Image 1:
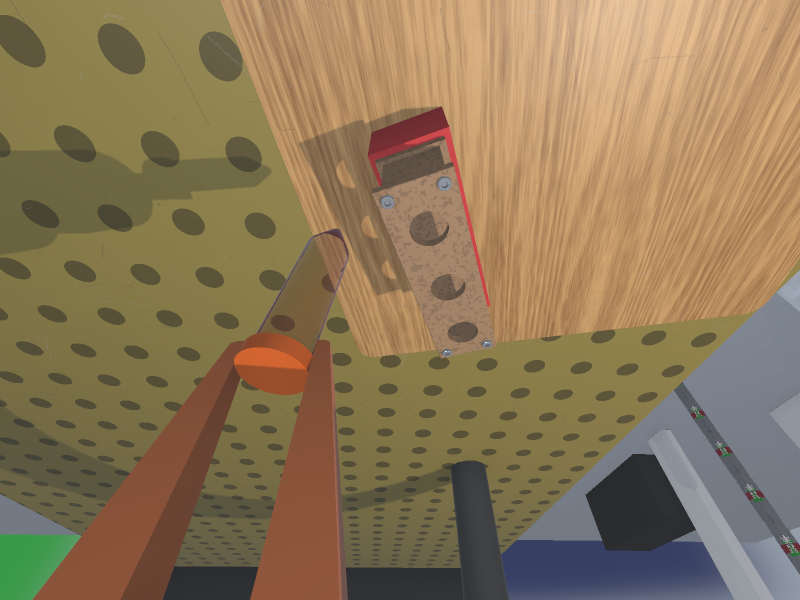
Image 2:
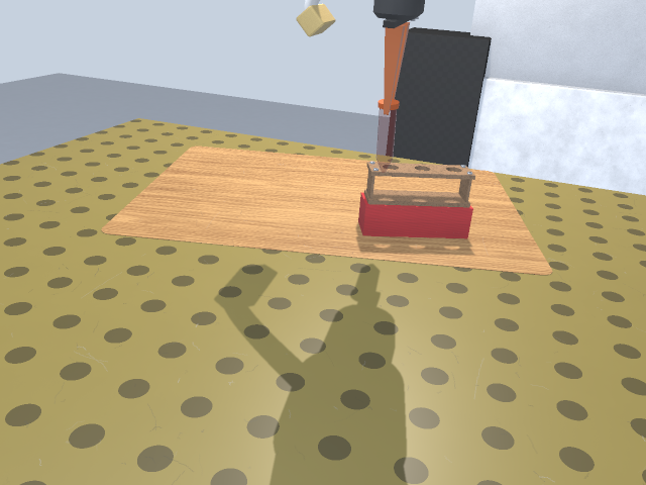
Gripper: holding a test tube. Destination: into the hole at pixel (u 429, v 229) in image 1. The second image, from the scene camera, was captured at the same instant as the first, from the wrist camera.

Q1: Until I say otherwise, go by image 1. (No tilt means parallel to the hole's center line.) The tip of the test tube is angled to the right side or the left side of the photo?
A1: It is angled to the right side.
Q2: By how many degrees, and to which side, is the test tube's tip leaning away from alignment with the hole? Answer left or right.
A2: 5.9 degrees, right
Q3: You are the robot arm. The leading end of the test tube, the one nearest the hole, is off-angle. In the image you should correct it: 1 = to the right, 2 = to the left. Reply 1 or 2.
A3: 2
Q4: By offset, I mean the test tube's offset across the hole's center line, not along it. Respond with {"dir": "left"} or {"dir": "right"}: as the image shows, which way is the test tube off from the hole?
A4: {"dir": "left"}
